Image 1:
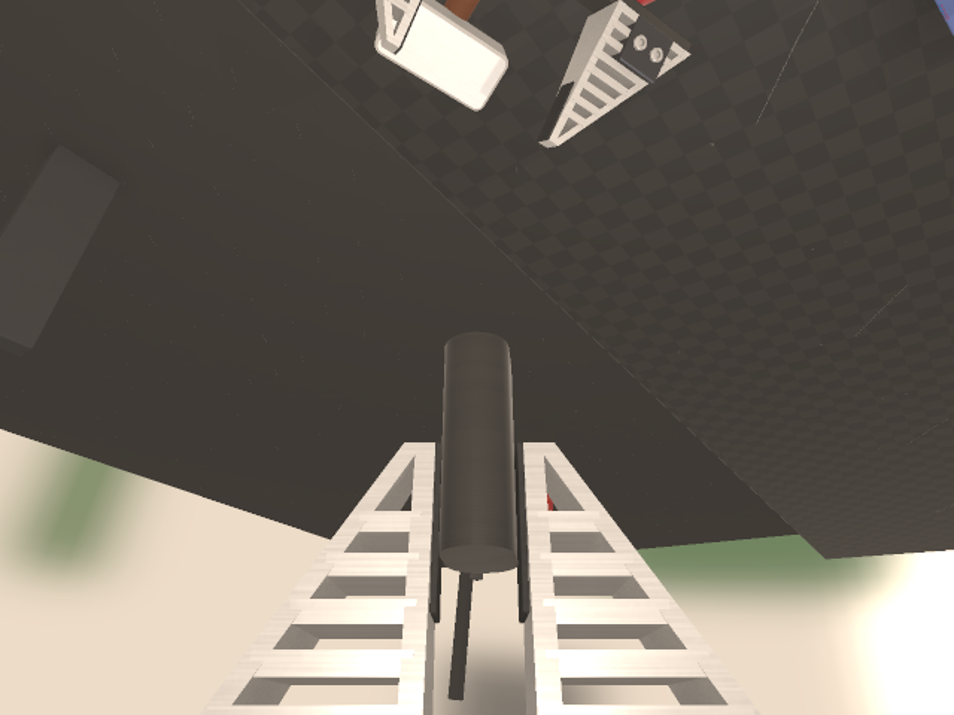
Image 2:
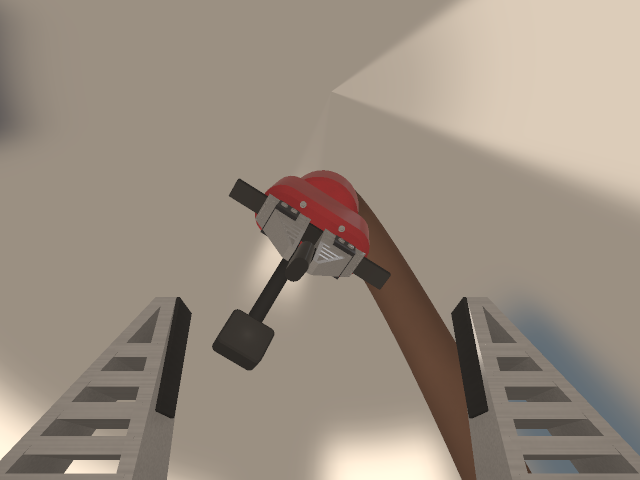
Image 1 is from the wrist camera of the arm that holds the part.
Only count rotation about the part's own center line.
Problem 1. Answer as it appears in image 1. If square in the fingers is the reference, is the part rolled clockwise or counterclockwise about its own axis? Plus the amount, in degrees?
6.4° counterclockwise
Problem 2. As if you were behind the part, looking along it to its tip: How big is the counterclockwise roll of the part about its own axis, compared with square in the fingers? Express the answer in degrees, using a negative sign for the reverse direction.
+6.4
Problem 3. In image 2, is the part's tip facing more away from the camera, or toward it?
Toward
